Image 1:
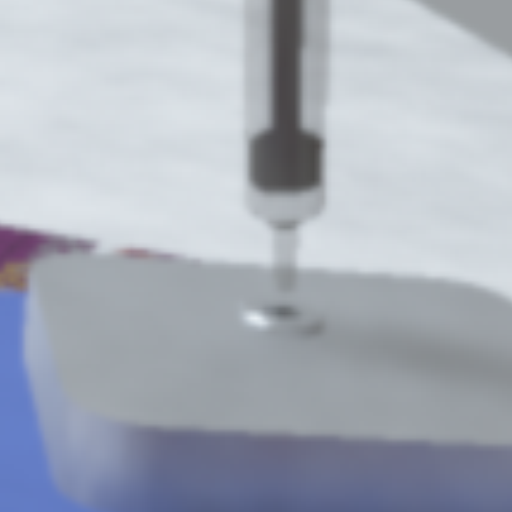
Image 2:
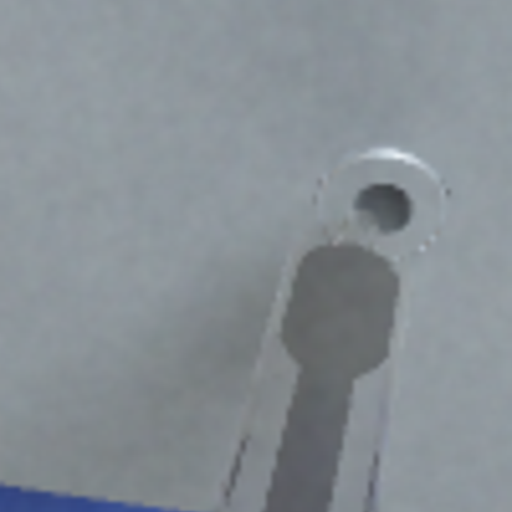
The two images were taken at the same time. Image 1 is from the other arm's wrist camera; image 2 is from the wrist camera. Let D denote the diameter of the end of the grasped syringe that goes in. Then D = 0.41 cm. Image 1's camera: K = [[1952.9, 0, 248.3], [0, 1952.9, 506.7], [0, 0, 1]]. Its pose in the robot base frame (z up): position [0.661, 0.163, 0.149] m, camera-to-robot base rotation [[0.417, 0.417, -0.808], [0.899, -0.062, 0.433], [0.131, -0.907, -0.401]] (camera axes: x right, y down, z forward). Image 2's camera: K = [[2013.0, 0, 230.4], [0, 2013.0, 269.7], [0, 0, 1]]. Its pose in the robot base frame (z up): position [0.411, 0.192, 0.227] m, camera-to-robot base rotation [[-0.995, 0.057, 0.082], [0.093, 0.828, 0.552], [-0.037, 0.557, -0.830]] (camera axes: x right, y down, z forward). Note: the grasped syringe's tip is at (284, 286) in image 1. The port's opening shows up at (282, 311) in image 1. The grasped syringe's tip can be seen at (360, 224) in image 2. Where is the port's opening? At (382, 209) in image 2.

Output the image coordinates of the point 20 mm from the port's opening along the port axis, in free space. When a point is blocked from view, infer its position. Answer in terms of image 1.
(301, 183)

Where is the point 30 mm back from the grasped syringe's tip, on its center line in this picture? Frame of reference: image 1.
(285, 95)

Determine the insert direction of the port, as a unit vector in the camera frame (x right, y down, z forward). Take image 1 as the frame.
[-0.13, 0.91, 0.40]

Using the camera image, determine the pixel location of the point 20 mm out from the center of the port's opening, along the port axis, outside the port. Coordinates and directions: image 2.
(387, 327)

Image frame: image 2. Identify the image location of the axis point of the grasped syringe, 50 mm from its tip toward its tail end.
(304, 476)

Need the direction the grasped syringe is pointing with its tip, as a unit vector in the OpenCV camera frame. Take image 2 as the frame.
[0.14, -0.39, 0.91]

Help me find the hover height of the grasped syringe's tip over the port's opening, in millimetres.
5 mm

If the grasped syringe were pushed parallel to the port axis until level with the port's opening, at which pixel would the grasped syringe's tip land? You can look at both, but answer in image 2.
(359, 198)

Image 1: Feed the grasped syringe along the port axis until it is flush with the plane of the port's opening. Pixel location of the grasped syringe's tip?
(280, 316)

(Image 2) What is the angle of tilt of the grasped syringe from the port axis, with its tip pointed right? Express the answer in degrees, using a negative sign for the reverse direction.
5

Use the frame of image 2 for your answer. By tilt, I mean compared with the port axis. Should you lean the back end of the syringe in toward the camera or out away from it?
away

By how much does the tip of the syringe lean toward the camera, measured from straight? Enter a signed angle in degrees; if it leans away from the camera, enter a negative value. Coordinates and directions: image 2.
-11°

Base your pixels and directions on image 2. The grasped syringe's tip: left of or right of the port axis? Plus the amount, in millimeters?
Left, 2 mm

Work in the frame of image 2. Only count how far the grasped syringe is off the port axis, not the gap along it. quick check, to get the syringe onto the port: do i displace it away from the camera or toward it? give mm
away from the camera, 1 mm

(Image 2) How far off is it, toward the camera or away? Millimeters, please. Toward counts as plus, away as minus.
+1 mm
